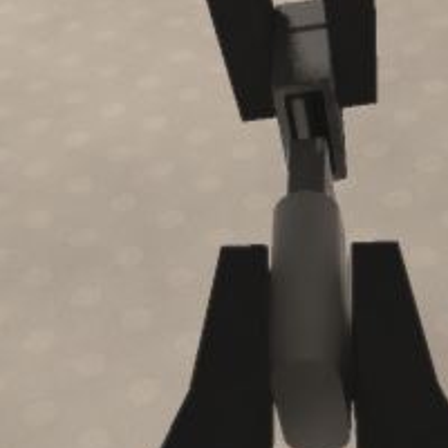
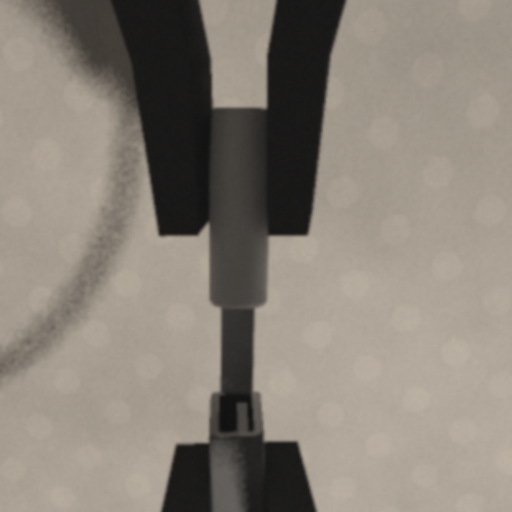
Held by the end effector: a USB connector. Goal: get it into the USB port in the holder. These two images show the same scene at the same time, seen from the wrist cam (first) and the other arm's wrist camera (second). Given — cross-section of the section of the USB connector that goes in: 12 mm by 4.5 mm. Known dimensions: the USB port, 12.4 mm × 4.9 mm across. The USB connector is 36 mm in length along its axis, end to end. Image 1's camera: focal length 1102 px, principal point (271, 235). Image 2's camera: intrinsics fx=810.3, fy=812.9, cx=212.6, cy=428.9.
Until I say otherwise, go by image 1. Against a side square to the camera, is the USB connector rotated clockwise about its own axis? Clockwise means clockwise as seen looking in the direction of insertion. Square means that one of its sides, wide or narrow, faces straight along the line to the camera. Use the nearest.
No
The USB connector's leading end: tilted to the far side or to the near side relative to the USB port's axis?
Near side
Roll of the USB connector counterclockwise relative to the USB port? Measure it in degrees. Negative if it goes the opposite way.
-1
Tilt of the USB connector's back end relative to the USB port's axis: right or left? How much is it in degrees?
Left, 1°
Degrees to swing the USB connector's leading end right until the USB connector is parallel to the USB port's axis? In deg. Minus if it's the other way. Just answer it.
-1
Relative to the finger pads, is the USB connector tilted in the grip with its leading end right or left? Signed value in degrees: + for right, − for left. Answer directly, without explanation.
2
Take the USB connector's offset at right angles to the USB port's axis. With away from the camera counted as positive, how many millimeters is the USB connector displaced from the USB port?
4 mm
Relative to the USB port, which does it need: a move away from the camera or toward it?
toward
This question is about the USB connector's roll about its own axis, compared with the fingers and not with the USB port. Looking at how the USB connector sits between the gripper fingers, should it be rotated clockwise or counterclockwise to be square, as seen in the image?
Clockwise
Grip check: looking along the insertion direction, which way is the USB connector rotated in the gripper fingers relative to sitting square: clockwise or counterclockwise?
Counterclockwise
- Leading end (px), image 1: (313, 174)
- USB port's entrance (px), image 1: (310, 135)
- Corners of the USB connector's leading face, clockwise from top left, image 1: (288, 139), (325, 135), (337, 208), (302, 212)
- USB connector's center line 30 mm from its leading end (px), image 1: (311, 364)
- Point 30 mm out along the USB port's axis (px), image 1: (314, 293)
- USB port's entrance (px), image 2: (235, 412)
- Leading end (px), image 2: (236, 381)
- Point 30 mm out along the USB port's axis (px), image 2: (230, 191)
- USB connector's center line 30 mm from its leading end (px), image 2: (240, 157)
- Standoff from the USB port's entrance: 3 mm
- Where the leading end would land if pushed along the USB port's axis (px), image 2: (237, 401)
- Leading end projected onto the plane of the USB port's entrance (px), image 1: (313, 160)
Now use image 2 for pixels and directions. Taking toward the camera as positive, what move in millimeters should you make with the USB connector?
4 mm
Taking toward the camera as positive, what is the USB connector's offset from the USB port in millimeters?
-4 mm
